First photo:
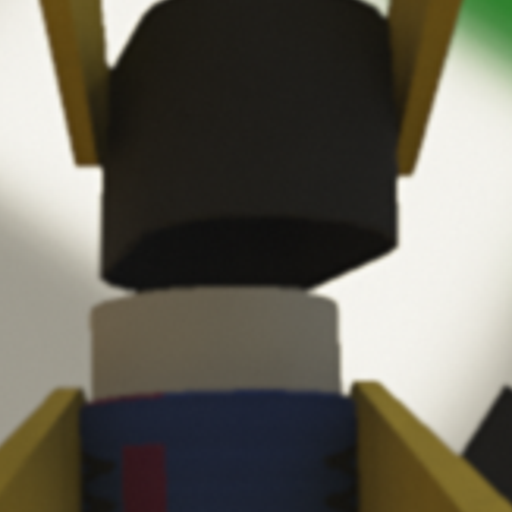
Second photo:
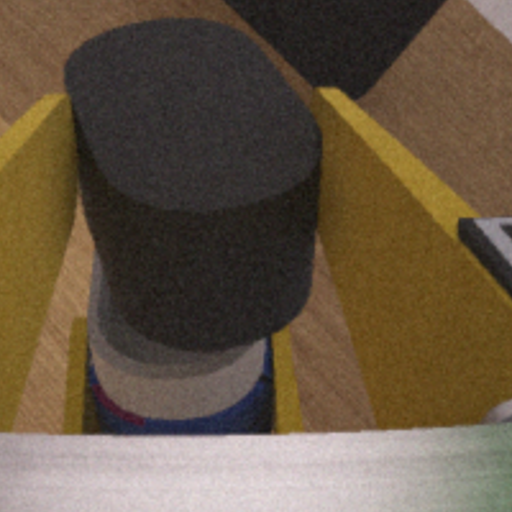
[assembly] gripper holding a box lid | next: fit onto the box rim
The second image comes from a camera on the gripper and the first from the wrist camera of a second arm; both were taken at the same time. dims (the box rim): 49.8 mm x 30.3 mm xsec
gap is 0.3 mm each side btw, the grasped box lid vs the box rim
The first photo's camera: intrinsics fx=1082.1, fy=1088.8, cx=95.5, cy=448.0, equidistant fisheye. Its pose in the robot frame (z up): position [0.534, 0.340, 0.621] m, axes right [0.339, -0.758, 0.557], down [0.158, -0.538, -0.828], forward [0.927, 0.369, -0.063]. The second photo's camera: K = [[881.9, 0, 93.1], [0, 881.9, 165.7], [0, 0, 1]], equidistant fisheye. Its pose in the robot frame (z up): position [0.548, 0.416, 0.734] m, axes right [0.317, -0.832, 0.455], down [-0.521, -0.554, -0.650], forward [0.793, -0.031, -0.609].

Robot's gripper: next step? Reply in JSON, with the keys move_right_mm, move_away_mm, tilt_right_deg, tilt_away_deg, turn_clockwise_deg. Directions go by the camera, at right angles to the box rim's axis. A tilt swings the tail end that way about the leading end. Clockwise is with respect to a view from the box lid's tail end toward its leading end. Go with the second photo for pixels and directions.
{"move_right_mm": -3.4, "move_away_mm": 0.4, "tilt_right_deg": -2, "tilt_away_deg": 0, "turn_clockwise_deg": 18}
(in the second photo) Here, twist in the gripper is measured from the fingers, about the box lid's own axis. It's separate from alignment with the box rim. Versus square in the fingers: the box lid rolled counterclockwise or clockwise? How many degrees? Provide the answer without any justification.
Counterclockwise, 18 degrees
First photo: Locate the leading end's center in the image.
(239,264)
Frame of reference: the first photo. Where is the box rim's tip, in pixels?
(215,324)
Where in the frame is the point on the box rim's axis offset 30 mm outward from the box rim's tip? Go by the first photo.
(206,107)
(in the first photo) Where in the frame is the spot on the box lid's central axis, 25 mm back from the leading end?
(237,87)
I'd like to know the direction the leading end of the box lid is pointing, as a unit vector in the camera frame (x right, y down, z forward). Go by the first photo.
[-0.02, 1.00, -0.05]
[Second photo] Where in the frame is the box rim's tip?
(175,269)
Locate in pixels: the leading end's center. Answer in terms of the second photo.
(191,236)
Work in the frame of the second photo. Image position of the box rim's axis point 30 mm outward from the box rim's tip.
(159,133)
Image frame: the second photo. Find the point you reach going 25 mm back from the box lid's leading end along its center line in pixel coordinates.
(185,117)
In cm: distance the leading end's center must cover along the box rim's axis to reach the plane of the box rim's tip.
0.8 cm
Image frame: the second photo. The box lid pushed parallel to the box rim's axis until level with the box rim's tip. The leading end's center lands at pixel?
(194,268)
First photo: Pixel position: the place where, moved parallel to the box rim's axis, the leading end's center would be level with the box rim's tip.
(241,323)
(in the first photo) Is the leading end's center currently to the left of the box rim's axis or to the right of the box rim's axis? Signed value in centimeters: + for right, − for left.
0.3
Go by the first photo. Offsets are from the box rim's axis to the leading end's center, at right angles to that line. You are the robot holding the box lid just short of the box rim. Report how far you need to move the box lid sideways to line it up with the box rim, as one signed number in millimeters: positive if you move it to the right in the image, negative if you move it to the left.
-3 mm
